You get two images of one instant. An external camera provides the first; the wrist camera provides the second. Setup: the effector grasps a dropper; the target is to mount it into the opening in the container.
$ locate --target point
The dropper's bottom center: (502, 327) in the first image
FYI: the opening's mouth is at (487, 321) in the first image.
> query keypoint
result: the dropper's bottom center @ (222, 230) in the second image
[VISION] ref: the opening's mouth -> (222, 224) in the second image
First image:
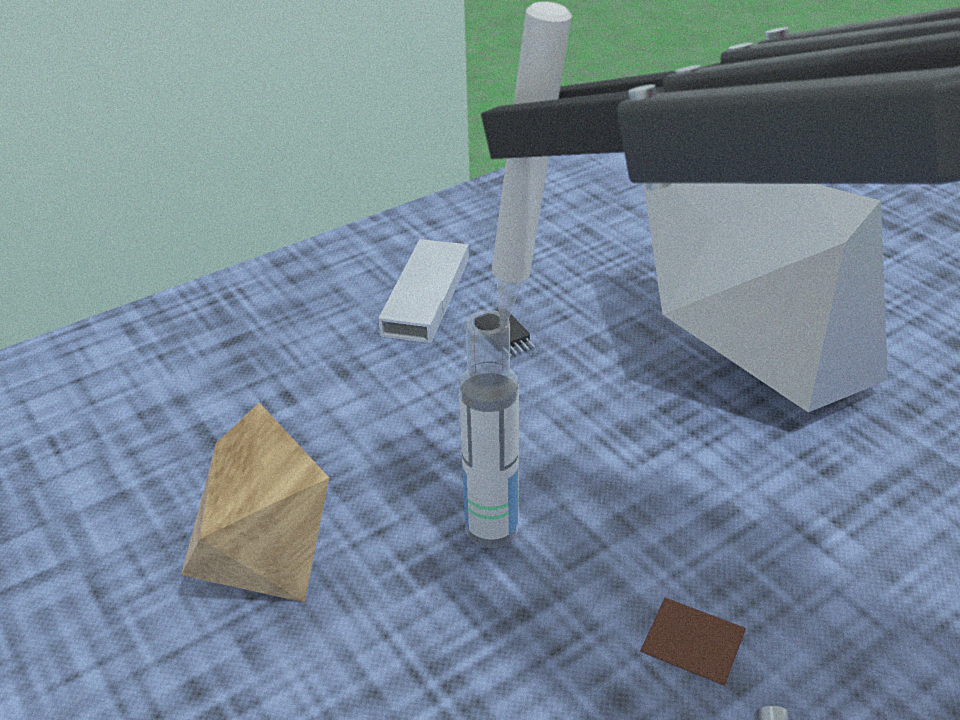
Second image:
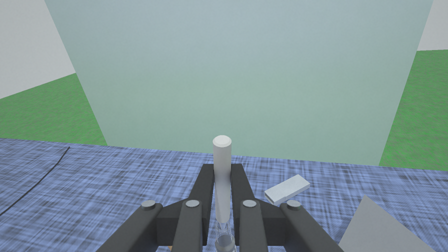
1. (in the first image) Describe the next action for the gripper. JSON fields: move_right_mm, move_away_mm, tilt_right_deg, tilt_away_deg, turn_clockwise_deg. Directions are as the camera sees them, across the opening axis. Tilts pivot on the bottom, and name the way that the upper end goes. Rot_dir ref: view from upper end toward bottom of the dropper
{"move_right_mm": -3.8, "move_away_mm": 2.7, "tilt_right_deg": -7, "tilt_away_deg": -1, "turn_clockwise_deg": 0}
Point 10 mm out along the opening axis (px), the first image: (487, 290)
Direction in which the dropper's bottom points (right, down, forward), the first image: [-0.10, 0.78, 0.62]
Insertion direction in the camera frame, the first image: [0.02, 0.78, 0.63]
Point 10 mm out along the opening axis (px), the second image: (221, 215)
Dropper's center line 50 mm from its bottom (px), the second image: (222, 183)
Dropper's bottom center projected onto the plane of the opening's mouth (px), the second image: (222, 230)
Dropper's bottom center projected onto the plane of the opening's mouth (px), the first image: (502, 328)
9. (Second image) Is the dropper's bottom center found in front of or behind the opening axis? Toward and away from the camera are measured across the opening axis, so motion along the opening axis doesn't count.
In front
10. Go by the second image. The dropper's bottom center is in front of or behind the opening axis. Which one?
In front
